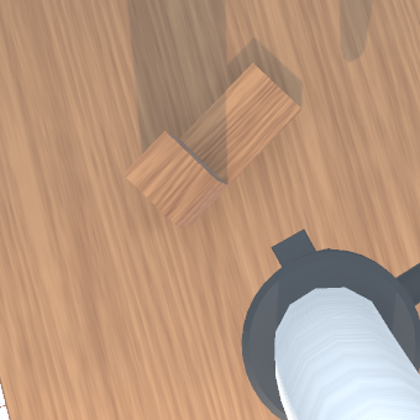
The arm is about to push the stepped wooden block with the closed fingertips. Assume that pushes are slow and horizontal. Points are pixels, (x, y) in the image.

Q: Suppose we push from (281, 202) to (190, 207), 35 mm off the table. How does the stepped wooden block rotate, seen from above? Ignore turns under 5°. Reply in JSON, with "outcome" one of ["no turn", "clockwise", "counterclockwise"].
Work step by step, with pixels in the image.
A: In the image, it goes mostly left.
The center of mass is at (193, 167).
The push's line passes below the center of mass.
Pushing left, below the center of mass, turns it clockwise.
Answer: {"outcome": "clockwise"}
